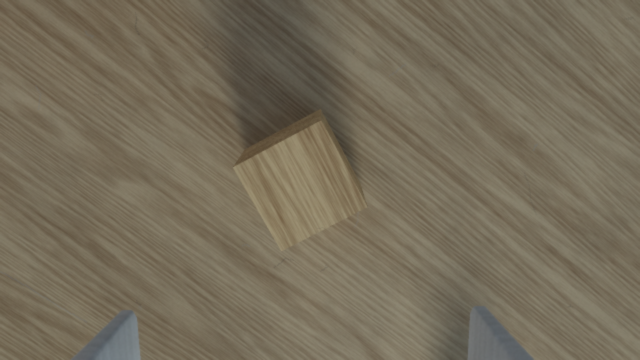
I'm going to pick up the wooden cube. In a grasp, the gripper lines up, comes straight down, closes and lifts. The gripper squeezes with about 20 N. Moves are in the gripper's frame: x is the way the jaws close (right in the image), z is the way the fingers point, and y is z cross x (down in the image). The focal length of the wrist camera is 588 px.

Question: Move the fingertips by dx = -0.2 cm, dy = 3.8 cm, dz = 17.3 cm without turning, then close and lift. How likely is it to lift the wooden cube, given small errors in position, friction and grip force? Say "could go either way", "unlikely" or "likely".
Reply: unlikely

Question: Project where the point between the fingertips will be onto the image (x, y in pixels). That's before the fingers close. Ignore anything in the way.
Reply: [307, 242]

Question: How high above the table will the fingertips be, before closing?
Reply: 2.8 cm

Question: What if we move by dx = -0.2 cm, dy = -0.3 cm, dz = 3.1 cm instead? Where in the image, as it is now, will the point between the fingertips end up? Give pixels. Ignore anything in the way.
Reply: [298, 275]

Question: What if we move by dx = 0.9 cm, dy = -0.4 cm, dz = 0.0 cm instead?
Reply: [344, 325]

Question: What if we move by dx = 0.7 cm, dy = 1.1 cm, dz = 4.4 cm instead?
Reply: [332, 303]

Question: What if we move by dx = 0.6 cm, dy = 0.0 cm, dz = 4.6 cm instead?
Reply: [326, 265]

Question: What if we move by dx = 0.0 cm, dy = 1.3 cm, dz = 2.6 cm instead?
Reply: [306, 338]
